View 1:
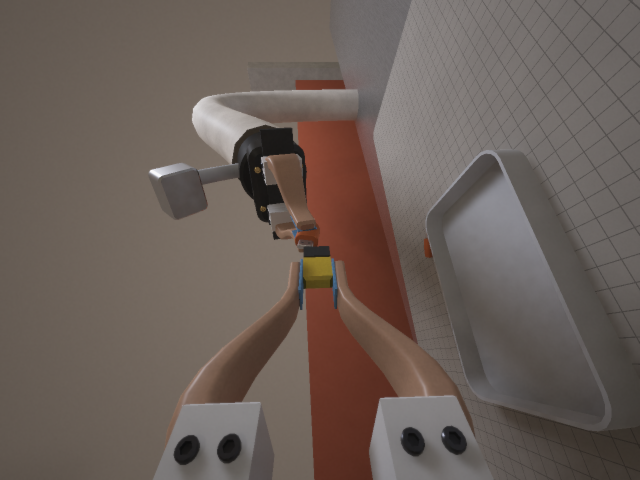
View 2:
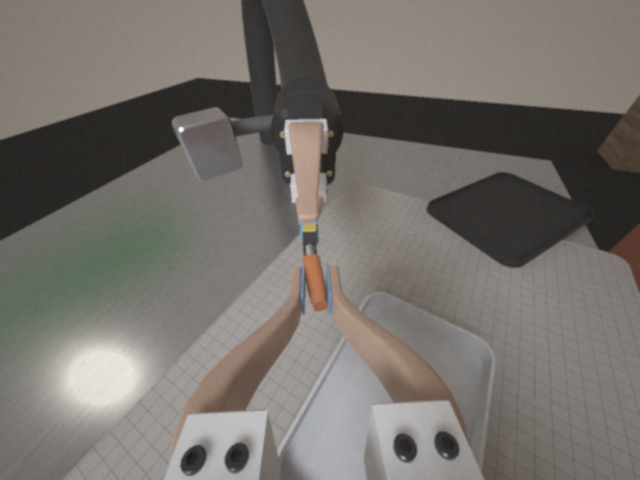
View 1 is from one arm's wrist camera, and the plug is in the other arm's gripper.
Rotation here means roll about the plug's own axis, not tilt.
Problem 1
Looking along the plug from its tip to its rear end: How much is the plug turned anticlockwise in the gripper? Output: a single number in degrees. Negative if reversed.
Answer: -6
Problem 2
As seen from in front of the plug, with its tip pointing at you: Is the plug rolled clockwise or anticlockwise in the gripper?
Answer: Clockwise
